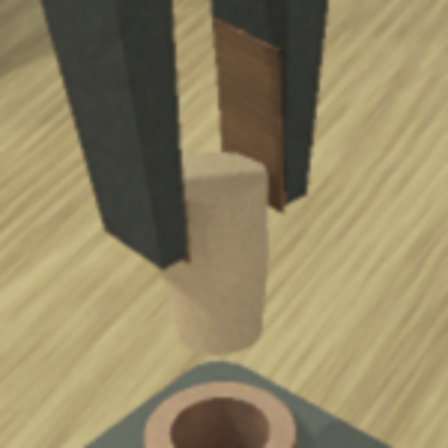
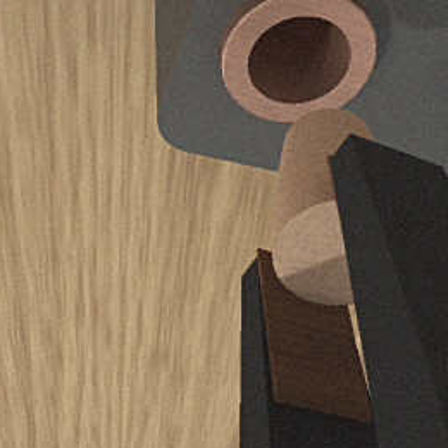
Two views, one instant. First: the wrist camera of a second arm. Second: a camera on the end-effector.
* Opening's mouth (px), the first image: (220, 431)
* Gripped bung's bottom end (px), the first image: (220, 333)
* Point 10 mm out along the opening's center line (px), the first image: (217, 395)
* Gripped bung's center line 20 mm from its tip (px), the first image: (211, 236)
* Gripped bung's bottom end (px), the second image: (327, 146)
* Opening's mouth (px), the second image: (299, 62)
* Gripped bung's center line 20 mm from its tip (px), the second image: (336, 211)
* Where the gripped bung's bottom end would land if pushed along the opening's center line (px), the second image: (308, 62)
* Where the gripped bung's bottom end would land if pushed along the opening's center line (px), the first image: (228, 434)
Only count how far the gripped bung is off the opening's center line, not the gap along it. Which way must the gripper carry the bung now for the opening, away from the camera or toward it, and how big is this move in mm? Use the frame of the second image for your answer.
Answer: Toward the camera, 0.7 mm.
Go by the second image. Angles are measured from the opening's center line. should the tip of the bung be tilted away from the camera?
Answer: no
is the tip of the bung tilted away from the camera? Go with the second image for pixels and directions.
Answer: yes
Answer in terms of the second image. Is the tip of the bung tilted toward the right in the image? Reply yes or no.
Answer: yes
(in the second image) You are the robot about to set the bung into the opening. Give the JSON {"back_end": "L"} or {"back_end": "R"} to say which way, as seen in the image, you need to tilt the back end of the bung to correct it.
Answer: {"back_end": "R"}
